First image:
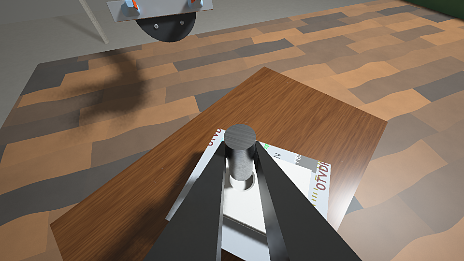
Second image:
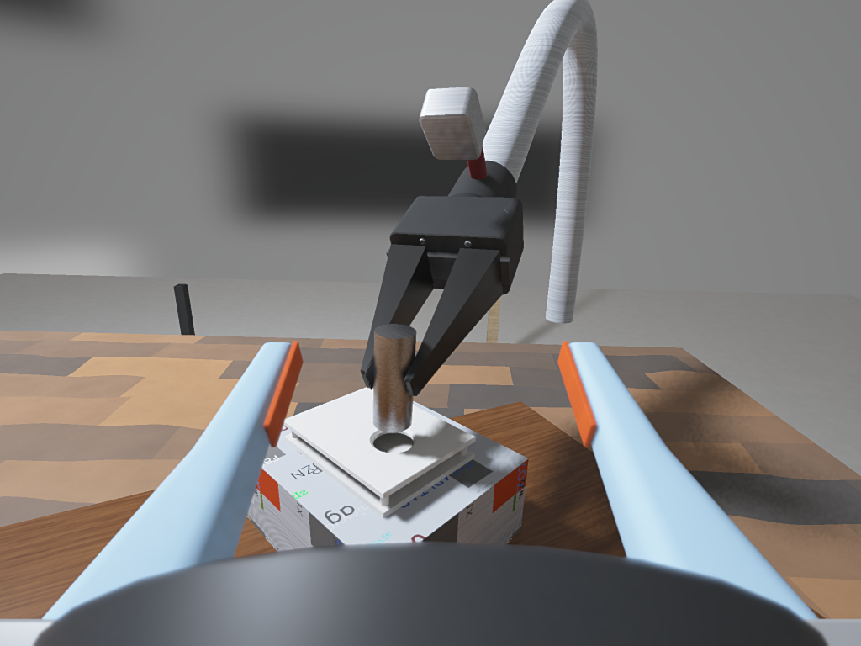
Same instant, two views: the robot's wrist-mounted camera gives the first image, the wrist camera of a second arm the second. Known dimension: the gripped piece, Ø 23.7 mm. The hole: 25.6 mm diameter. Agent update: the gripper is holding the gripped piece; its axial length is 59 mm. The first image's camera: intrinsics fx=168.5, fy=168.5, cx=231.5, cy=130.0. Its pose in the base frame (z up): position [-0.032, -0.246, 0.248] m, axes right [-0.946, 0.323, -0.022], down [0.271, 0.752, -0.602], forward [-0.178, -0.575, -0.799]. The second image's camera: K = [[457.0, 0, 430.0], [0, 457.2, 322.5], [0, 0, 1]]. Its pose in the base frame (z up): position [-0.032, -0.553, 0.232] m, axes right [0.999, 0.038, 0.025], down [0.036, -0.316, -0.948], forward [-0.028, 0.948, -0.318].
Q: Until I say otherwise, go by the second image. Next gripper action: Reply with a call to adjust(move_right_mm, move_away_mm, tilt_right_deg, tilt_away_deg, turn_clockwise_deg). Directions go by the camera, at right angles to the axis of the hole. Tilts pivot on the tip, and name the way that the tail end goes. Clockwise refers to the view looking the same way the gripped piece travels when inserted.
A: adjust(0.6, 3.3, -2, 1, 0)
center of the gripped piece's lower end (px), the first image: [240, 169]
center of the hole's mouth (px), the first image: [241, 177]
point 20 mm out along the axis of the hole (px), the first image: [241, 170]
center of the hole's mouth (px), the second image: [393, 439]
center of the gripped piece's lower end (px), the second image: [392, 421]
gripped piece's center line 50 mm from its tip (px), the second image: [395, 345]
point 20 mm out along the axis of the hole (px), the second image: [393, 410]
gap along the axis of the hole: 0.0141 m
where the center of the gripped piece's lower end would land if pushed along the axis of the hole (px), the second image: [392, 442]
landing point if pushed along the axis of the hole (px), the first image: [240, 175]
